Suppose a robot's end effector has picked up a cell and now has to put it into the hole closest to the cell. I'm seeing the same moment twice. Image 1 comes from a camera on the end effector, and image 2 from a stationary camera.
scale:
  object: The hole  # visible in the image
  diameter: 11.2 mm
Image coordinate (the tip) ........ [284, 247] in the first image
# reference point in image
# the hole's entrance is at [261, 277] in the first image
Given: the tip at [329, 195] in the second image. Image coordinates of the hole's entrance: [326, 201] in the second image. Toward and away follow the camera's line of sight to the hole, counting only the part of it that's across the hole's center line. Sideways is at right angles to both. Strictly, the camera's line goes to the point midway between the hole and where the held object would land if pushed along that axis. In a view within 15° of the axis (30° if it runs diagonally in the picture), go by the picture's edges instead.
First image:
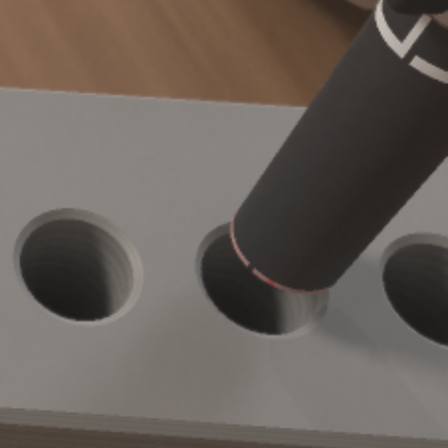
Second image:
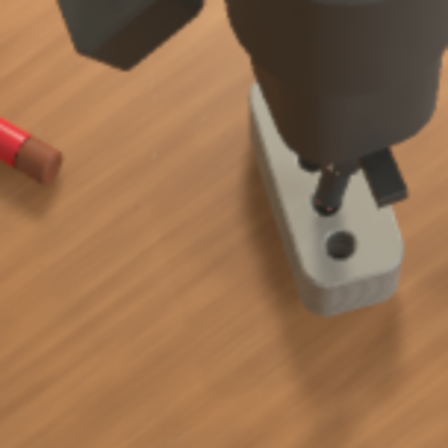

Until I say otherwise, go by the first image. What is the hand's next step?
Tilt the cell's back end 6 degrees nearer to the camera, pivoting on its tip. Shift the cell 0.8 mm nearer to the camera. Then slide it straight in.
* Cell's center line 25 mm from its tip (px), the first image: [421, 71]
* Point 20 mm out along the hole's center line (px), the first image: [348, 169]
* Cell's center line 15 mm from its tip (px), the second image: [334, 177]
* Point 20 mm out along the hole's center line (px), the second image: [328, 175]
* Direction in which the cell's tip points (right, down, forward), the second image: [-0.06, 0.24, 0.97]
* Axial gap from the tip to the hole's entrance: 5.1 mm
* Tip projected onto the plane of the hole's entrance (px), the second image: [328, 201]
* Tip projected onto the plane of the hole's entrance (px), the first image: [264, 271]
